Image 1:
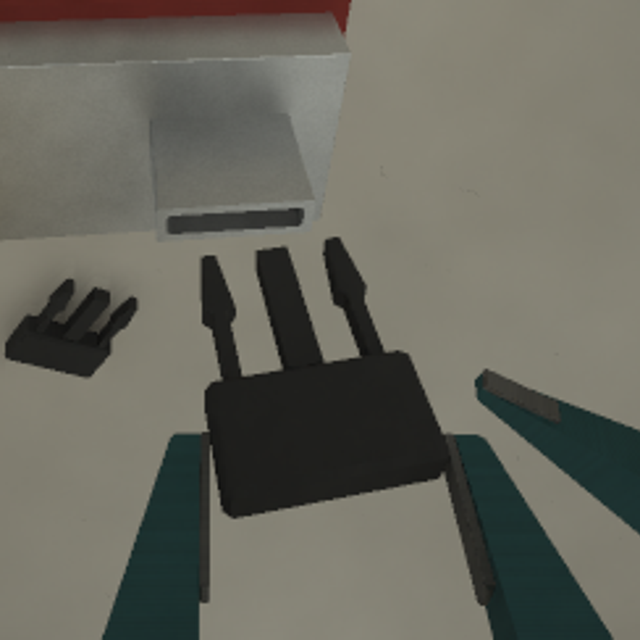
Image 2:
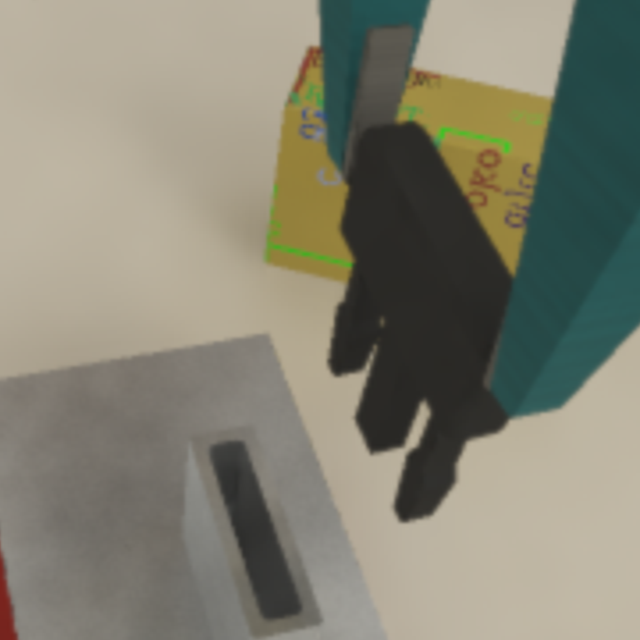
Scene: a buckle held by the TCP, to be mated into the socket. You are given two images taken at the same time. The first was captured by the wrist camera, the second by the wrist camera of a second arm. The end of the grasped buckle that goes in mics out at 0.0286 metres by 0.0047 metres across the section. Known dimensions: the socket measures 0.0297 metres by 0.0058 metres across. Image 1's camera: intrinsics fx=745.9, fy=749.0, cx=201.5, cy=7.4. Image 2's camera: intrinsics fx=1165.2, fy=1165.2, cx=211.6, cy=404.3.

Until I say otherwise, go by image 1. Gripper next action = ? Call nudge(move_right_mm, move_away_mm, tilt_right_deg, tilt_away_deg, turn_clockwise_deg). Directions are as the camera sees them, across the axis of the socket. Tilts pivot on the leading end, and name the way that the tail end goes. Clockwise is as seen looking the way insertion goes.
nudge(-5.3, 13.7, -3, -1, 3)
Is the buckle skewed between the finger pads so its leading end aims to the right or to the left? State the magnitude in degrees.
10.1 degrees left
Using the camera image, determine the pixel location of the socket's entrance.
(236,221)
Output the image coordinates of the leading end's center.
(270,255)
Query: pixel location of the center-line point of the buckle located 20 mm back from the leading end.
(300,358)
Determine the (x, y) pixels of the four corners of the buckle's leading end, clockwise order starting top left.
(200,256), (340,236), (337,253), (200,273)
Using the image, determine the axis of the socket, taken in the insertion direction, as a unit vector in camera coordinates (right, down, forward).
[-0.11, -0.55, 0.83]
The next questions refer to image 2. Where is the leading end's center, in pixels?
(378,434)
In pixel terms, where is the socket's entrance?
(252,525)
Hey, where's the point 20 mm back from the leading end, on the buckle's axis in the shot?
(411,340)
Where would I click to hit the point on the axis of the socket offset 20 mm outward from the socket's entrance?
(265,443)
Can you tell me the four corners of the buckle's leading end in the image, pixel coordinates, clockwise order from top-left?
(326,360), (358,353), (435,515), (400,524)
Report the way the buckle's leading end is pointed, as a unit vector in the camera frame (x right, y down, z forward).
[-0.07, 0.56, 0.82]
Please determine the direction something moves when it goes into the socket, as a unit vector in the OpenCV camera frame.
[-0.06, 0.61, 0.79]
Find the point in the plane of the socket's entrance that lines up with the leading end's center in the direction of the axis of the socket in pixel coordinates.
(354,518)
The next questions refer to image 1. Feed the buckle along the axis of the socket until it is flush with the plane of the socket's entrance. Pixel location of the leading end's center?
(251,172)
